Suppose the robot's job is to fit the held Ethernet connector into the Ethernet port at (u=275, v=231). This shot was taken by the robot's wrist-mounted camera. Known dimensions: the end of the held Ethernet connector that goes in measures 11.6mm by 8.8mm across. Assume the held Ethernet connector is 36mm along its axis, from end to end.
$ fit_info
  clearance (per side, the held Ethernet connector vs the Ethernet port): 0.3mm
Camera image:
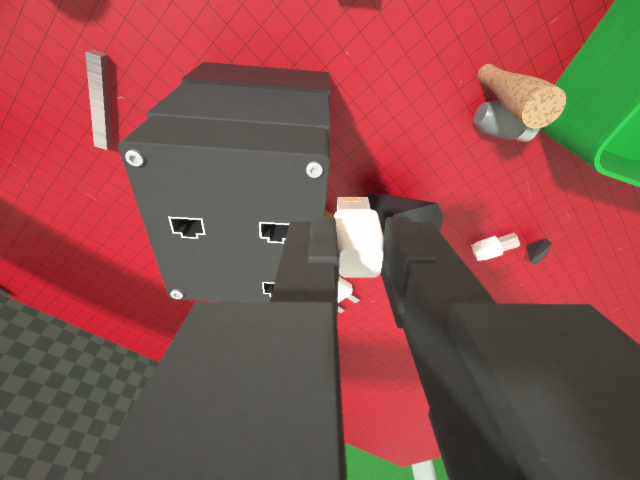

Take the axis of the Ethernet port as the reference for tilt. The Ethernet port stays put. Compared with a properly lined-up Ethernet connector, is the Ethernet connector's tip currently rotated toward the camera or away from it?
The tip is rotated 4° away from the camera.
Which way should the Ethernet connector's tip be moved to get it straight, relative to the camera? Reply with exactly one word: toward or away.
toward
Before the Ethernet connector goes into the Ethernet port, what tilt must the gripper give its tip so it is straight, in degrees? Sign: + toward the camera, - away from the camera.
+4°
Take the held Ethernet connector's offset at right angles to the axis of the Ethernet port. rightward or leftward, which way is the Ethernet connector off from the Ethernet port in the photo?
rightward
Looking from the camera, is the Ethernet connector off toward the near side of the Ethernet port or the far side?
Near side
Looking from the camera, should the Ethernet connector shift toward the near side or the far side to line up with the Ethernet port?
Far side
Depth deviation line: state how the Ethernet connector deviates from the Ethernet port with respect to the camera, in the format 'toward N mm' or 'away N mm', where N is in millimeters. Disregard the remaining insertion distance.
toward 16 mm
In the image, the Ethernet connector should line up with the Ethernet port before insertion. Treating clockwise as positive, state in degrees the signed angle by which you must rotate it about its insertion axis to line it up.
+4°
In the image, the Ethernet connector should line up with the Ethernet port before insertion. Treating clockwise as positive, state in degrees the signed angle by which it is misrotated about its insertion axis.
-4°
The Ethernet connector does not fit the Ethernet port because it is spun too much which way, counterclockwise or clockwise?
counterclockwise
